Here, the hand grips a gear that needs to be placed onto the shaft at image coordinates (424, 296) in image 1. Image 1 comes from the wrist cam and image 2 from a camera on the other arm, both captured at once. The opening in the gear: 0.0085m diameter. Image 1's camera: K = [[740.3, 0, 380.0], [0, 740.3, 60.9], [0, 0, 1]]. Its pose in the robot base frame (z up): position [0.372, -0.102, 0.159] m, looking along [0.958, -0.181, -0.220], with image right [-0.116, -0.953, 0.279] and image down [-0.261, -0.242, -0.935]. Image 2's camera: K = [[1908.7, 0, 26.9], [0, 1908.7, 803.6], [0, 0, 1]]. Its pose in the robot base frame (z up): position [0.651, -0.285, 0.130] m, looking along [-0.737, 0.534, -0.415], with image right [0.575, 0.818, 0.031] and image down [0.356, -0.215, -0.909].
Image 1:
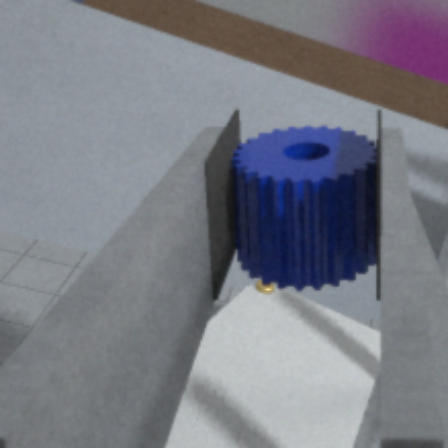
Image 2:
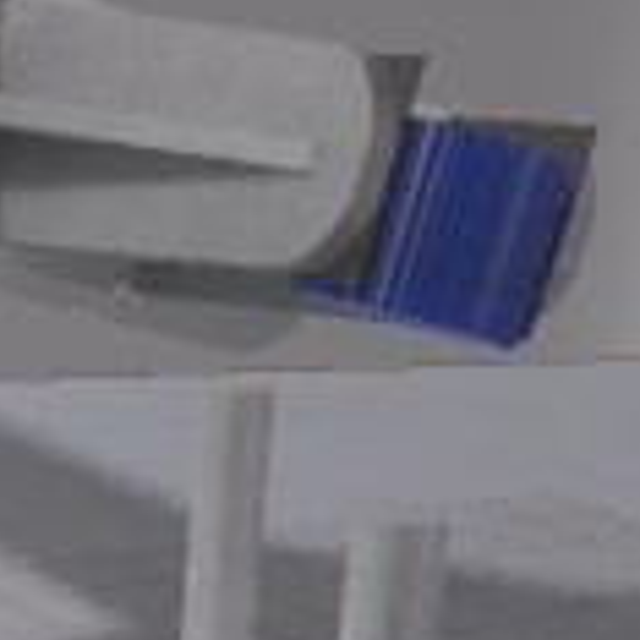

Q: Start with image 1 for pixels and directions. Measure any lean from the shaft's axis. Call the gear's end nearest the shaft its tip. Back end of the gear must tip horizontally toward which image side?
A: Right
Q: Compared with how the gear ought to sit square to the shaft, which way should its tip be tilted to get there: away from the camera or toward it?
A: Toward it
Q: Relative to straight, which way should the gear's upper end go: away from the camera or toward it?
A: Its upper end should go away from the camera.
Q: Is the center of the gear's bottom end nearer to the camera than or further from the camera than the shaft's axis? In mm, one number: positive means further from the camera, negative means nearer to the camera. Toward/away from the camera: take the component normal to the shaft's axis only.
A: -6.5
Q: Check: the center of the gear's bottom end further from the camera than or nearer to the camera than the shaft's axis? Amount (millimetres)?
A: nearer, 6.5 mm
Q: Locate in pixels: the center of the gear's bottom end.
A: (309, 251)
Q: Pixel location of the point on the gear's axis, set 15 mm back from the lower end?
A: (307, 176)
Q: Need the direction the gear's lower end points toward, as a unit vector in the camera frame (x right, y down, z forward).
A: [0.00, 0.96, 0.27]
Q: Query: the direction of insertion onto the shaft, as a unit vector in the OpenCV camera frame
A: [-0.28, 0.93, 0.22]
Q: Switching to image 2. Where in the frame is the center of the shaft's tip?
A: (237, 383)
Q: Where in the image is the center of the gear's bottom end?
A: (401, 320)
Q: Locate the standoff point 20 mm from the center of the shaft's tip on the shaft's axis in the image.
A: (252, 189)
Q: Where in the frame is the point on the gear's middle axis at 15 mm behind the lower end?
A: (442, 186)
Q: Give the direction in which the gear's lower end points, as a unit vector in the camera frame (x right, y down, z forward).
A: [-0.26, 0.93, 0.25]
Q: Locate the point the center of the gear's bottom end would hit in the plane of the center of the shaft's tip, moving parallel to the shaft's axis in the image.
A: (396, 362)
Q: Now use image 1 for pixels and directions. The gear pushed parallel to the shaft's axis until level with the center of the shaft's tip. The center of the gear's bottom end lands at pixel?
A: (302, 273)
